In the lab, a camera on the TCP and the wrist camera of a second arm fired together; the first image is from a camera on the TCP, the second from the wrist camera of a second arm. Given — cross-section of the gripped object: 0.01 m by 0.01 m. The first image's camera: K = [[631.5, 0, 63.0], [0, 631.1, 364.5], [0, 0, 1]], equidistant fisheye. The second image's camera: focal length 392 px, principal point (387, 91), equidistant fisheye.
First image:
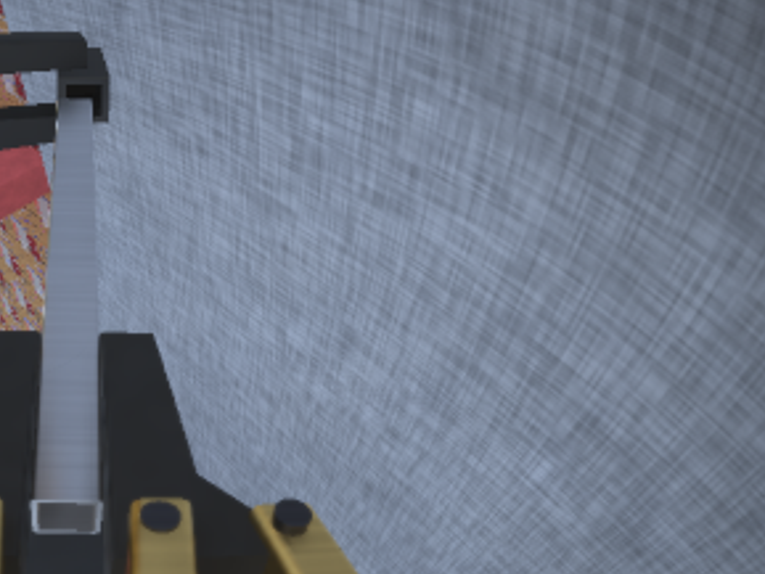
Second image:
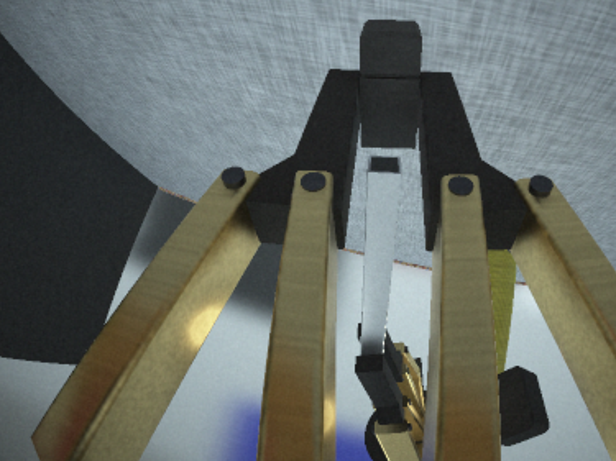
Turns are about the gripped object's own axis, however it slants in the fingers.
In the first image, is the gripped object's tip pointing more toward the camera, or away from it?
away
